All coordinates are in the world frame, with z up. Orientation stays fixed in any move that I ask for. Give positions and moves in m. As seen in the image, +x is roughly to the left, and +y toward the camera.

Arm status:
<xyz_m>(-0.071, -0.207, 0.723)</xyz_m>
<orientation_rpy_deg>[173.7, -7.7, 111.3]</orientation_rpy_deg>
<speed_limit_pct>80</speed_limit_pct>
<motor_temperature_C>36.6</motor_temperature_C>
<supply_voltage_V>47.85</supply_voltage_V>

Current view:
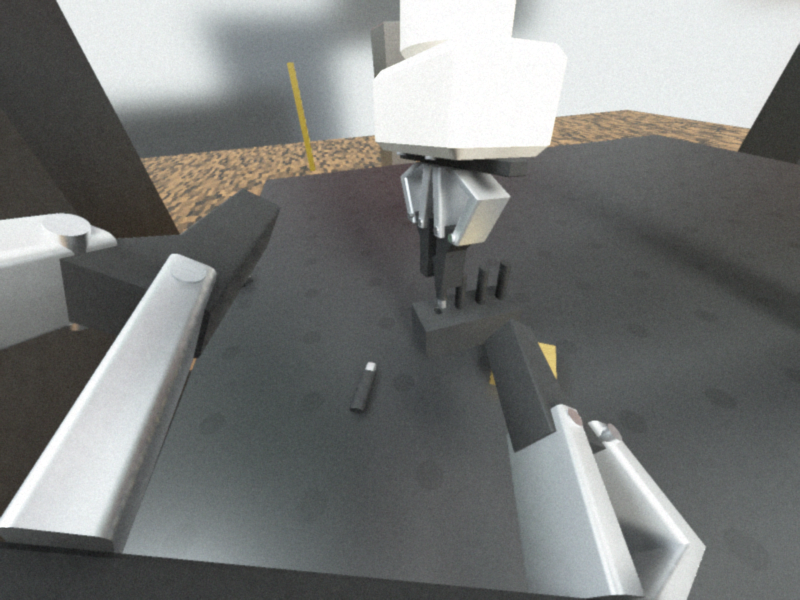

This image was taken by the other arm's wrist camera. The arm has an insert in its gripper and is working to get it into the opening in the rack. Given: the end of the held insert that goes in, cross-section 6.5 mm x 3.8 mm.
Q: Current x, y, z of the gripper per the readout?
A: (-0.071, -0.207, 0.723)
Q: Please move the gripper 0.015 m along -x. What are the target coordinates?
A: (-0.086, -0.207, 0.723)
